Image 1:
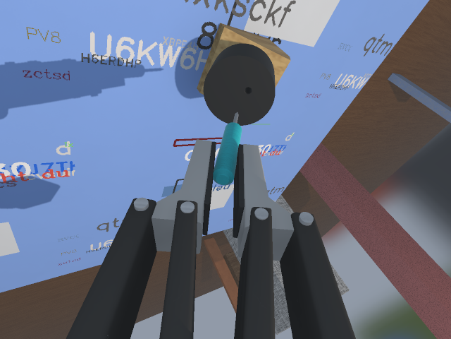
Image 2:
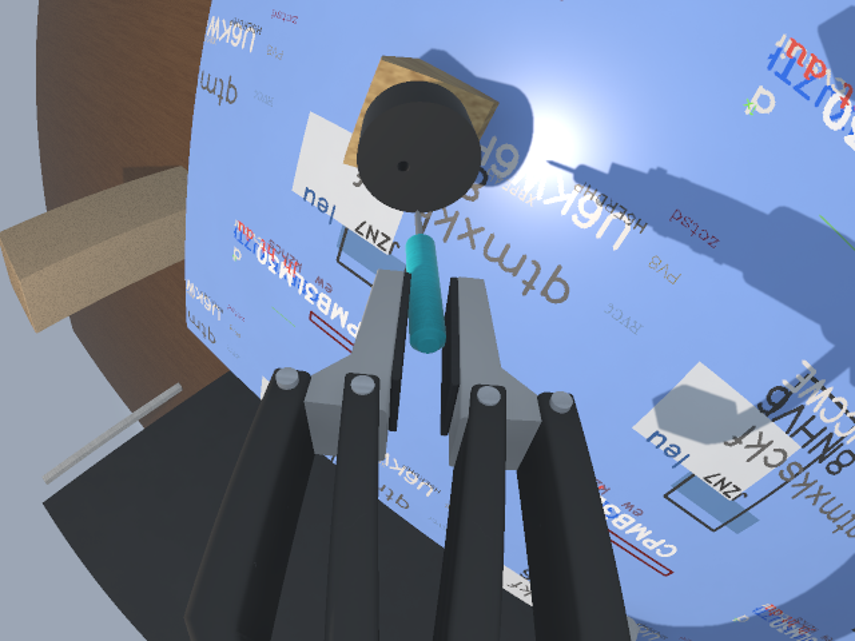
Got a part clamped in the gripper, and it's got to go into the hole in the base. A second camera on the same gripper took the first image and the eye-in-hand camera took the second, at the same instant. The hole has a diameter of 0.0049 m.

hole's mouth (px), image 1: (248, 90)
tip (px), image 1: (237, 112)
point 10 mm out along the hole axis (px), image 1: (247, 96)
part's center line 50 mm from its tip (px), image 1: (227, 158)
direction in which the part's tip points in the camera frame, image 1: [0.13, -0.62, 0.78]
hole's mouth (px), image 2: (403, 166)
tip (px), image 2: (417, 210)
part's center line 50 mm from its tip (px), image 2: (425, 304)
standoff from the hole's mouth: 37 mm
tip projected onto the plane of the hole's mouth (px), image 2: (413, 166)
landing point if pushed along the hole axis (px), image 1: (242, 89)

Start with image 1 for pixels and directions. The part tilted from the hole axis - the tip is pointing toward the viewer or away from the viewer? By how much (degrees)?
0.0°

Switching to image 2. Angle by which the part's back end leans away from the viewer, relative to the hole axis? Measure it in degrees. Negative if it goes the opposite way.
0.0
